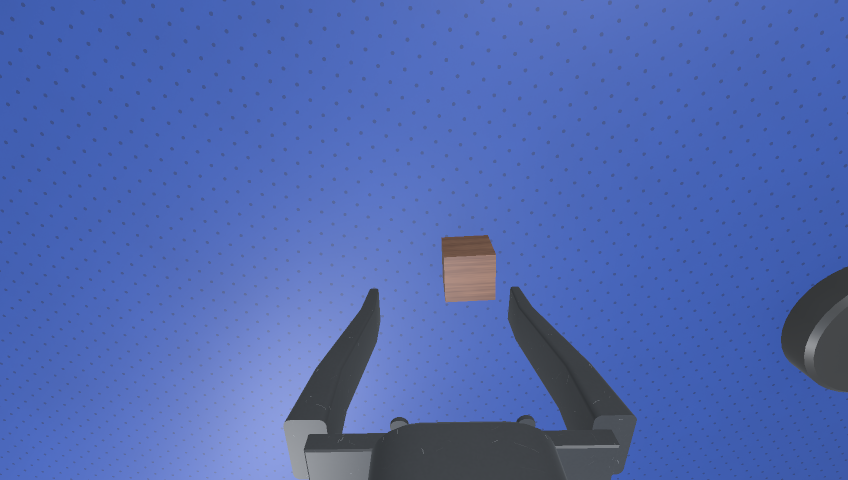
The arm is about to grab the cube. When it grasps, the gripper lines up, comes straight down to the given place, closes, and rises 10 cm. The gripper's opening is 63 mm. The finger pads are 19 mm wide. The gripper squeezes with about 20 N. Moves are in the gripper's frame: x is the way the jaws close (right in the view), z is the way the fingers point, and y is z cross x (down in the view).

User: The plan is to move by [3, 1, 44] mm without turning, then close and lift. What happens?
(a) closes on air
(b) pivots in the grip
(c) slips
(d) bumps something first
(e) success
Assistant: e

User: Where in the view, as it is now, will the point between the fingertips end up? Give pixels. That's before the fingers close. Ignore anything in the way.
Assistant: [445, 266]
